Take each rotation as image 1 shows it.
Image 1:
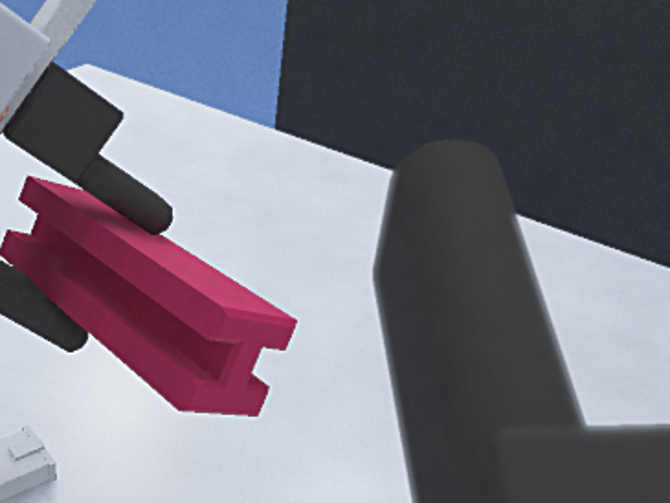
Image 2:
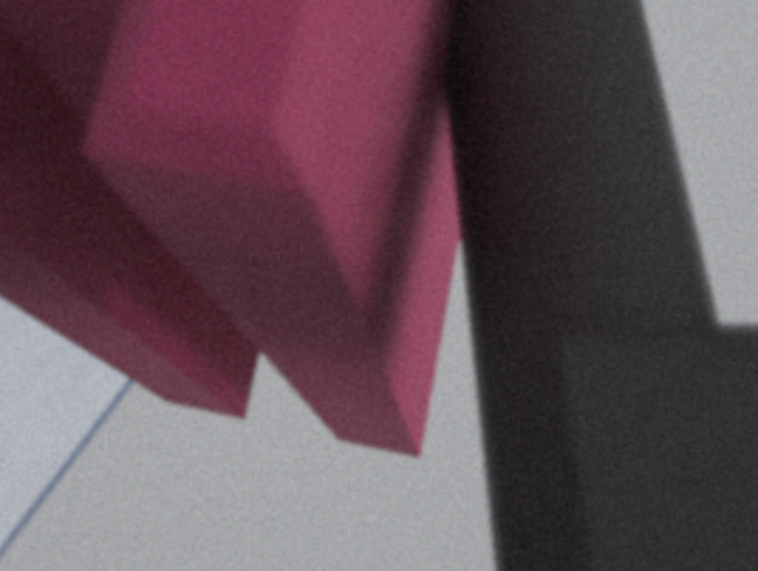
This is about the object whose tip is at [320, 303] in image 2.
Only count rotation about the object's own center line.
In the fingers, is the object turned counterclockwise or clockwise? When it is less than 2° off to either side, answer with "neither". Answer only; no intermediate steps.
Counterclockwise
